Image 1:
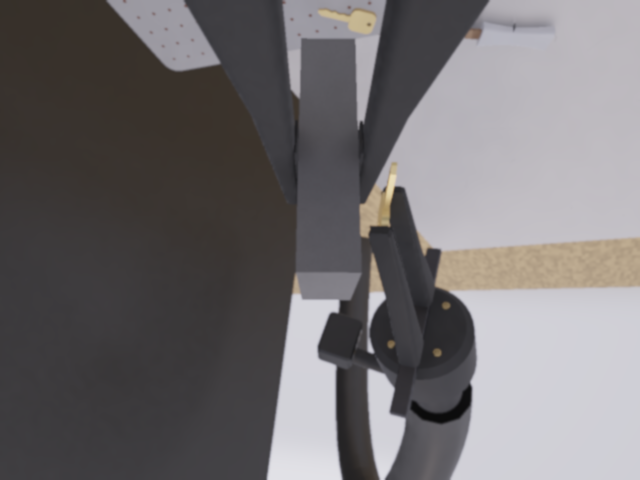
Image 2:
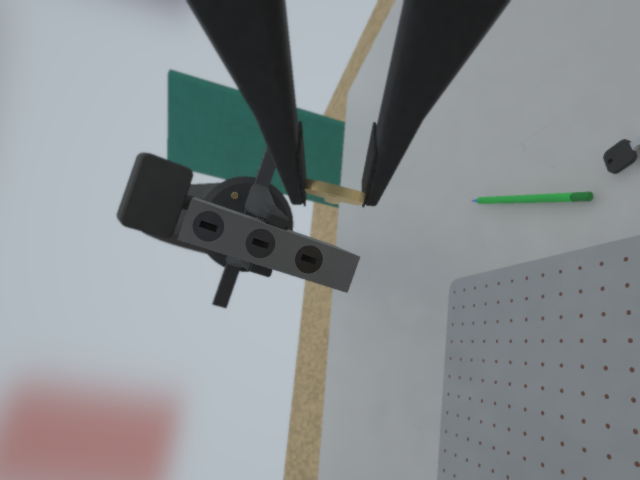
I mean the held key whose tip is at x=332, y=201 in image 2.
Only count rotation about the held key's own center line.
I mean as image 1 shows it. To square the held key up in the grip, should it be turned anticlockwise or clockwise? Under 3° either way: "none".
clockwise

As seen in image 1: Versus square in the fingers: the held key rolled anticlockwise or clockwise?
anticlockwise

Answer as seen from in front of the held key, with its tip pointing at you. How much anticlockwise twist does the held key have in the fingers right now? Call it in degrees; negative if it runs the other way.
13

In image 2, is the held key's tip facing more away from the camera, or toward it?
away

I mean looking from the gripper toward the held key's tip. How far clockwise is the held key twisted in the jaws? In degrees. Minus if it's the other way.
13
